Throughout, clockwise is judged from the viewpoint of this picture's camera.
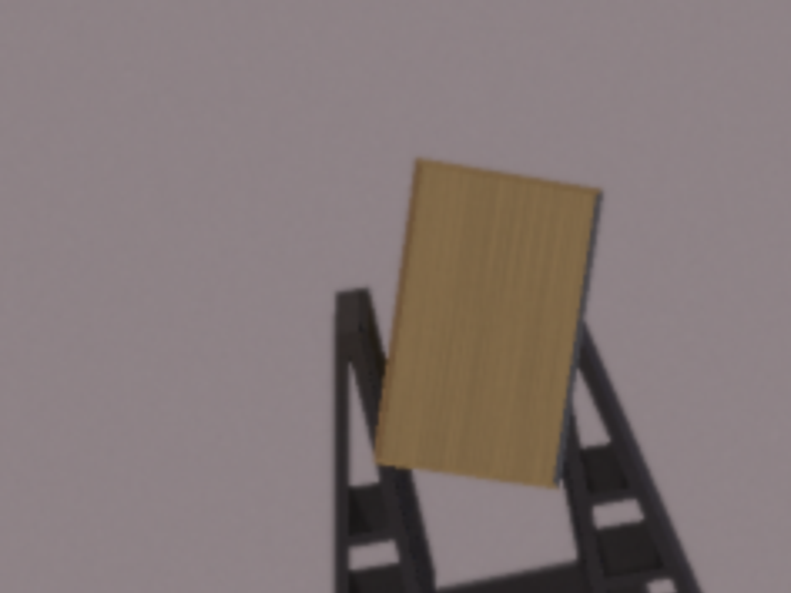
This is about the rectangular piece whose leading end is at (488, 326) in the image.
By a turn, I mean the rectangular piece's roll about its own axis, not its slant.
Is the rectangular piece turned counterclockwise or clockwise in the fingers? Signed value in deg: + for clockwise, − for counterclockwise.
+19
